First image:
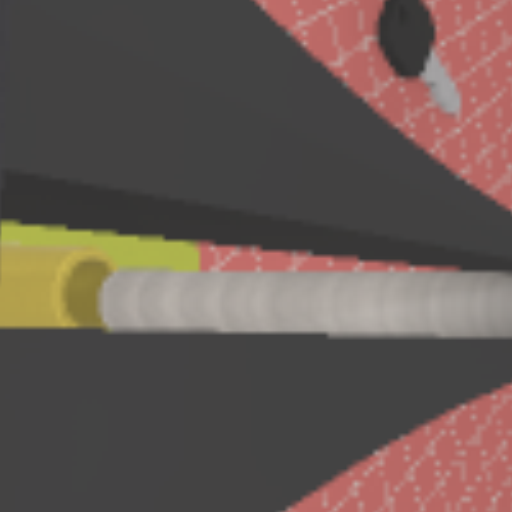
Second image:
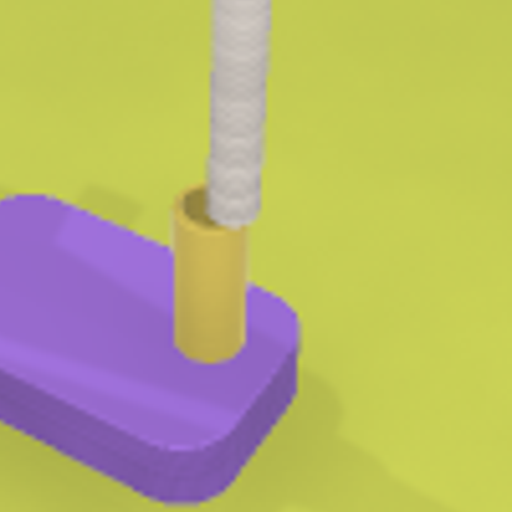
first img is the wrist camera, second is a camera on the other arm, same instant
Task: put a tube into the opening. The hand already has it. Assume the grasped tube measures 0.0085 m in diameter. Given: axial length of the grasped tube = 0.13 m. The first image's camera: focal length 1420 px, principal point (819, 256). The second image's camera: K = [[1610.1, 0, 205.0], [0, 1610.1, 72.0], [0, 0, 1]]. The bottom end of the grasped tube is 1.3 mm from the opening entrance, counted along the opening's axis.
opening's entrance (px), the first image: (91, 293)
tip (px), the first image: (121, 301)
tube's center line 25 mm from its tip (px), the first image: (285, 303)
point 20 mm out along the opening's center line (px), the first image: (222, 298)
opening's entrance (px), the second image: (211, 205)
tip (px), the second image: (233, 209)
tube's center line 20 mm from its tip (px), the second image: (237, 111)
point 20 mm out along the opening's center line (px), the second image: (212, 109)
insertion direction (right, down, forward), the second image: [-0.01, 0.79, 0.61]
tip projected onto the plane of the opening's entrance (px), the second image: (233, 215)
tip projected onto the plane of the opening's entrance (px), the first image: (113, 300)
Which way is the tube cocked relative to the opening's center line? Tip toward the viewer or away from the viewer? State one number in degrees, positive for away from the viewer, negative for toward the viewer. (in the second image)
-1
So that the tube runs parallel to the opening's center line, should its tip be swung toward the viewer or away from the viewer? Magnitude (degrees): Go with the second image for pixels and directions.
1° away
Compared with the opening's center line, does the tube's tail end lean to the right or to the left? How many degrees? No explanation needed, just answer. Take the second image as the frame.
1° right
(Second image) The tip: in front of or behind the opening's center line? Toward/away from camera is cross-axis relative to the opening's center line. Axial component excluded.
in front
